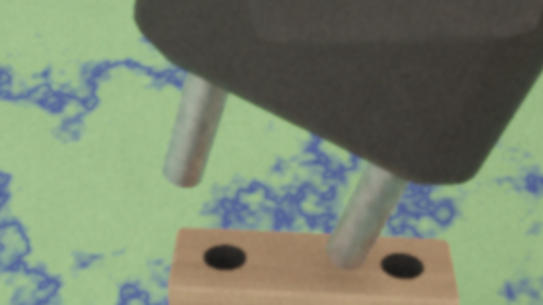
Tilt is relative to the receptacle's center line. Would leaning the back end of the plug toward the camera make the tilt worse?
Yes

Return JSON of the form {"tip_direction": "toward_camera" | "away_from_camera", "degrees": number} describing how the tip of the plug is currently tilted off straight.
{"tip_direction": "away_from_camera", "degrees": 10}

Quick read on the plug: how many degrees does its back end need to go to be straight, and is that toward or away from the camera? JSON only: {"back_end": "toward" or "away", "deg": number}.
{"back_end": "away", "deg": 10}

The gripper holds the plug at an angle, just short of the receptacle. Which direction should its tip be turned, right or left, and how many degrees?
Right, 15 degrees

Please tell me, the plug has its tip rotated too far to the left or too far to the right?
Too far to the left.

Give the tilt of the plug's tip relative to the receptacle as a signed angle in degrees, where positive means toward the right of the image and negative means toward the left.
-15°

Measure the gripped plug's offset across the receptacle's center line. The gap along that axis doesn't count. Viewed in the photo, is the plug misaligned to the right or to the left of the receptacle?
Left

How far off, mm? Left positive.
6 mm

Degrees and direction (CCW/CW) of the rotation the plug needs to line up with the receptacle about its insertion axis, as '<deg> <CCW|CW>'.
17 CCW

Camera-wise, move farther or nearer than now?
Nearer

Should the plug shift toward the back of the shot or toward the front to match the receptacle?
Toward the front

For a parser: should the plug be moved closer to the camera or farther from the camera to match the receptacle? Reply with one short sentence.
It should be moved closer to the camera.
